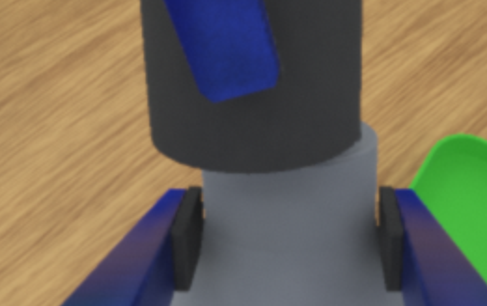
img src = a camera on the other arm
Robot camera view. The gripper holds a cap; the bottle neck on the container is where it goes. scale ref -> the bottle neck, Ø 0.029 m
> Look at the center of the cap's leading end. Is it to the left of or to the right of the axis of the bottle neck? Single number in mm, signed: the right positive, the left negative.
-5.3

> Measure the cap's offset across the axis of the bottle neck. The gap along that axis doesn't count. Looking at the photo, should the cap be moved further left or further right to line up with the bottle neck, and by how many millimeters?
Further right, 5.3 mm
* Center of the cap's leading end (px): (255, 130)

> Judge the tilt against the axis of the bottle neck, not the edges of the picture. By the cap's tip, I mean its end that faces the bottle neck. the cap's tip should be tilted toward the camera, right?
yes

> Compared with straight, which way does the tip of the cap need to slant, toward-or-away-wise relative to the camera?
Toward the camera

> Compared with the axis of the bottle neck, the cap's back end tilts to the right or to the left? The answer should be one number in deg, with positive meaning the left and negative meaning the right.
0

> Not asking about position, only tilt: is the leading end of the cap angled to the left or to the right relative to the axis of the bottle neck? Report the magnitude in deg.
0°
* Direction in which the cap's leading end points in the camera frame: [0.00, 0.88, 0.47]

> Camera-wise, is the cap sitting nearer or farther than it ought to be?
nearer

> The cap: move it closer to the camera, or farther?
Farther
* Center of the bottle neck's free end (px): (289, 133)
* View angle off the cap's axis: 68°
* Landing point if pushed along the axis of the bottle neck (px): (256, 146)
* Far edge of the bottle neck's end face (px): (287, 108)
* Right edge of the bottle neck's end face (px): (374, 131)
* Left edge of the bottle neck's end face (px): (203, 135)
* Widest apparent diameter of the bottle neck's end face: 171 px
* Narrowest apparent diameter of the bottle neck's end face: 56 px
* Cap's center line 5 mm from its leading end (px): (254, 99)
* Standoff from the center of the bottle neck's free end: 2.7 mm
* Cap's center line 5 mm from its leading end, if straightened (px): (254, 99)
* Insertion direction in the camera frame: [0.00, 0.91, 0.41]
